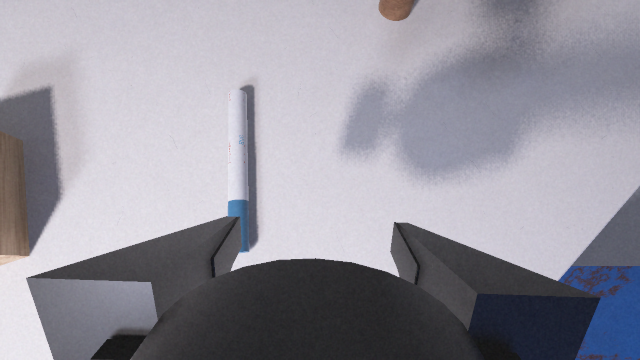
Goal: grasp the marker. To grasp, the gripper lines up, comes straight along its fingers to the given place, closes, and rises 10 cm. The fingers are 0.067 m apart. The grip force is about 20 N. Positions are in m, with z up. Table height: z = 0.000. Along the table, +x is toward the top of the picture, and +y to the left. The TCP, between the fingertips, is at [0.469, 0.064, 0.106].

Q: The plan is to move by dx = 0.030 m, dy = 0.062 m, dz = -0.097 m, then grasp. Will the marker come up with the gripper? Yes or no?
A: Yes
